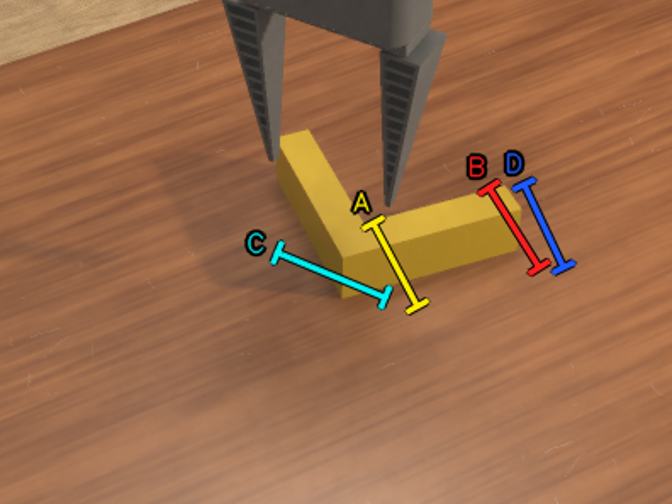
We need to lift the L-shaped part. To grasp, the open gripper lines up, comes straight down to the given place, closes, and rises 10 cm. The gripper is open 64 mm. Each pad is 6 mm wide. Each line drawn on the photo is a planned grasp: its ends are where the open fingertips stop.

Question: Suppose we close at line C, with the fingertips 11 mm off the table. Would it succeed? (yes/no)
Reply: no
